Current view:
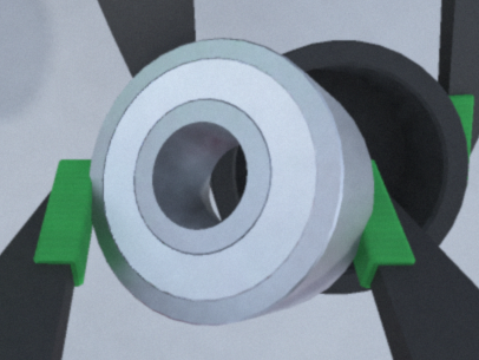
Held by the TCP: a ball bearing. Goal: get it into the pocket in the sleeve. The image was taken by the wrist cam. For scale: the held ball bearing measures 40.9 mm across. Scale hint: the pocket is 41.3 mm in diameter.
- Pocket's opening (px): (340, 170)
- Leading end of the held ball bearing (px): (248, 187)
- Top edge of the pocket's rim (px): (342, 65)
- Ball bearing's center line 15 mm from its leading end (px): (207, 177)
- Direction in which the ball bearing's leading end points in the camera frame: [0.52, 0.18, 0.83]
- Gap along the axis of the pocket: 14.0 mm
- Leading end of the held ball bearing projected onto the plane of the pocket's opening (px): (239, 174)
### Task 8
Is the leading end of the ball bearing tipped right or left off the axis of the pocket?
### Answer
Right
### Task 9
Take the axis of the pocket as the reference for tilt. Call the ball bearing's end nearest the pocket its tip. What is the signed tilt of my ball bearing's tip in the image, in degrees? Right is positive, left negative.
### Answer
31°
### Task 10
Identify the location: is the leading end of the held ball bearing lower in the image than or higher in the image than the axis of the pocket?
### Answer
Lower
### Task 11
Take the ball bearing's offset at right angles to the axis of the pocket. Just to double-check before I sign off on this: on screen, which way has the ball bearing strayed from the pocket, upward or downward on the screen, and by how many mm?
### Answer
Downward, 0.9 mm
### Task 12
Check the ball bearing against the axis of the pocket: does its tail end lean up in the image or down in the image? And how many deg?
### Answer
Up, 14 degrees
